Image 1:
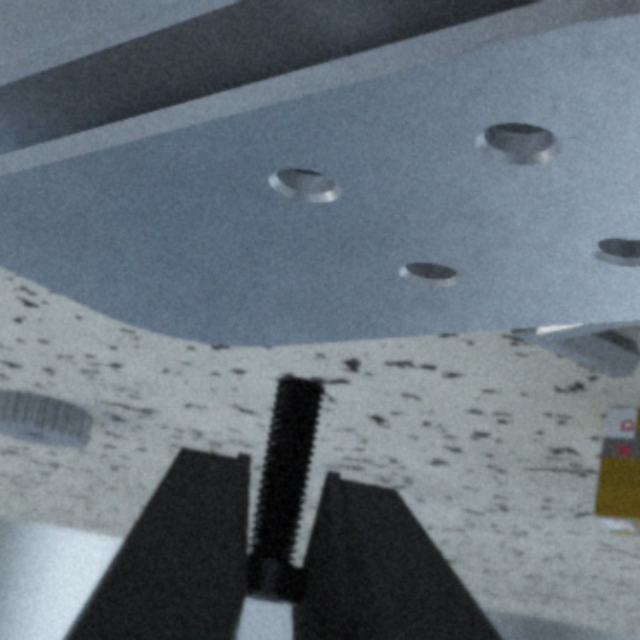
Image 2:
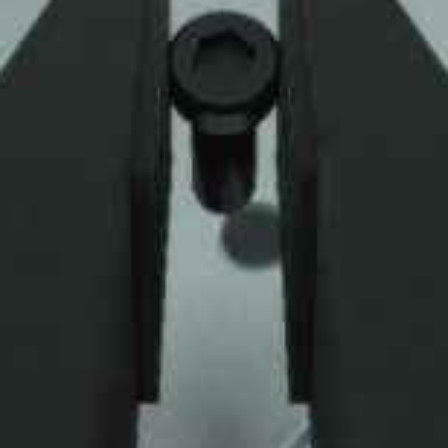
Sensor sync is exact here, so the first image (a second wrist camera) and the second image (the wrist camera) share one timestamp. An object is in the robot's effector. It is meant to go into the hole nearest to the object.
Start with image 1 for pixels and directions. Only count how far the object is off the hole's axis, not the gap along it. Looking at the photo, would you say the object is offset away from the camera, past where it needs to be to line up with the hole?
No
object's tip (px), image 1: (301, 383)
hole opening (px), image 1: (305, 186)
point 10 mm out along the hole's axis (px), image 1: (289, 273)
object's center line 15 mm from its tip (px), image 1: (275, 531)
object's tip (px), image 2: (224, 187)
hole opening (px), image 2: (254, 230)
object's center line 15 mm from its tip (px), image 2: (224, 102)
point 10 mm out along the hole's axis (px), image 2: (256, 188)
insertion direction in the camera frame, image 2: [0.00, 0.50, 0.87]
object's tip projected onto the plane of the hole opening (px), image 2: (224, 285)
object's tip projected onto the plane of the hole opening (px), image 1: (339, 171)
